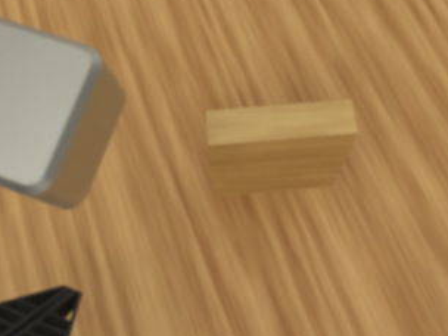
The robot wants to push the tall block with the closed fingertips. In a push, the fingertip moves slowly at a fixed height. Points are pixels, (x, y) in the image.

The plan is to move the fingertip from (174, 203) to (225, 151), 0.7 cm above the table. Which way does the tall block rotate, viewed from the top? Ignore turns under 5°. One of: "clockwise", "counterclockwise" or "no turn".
clockwise
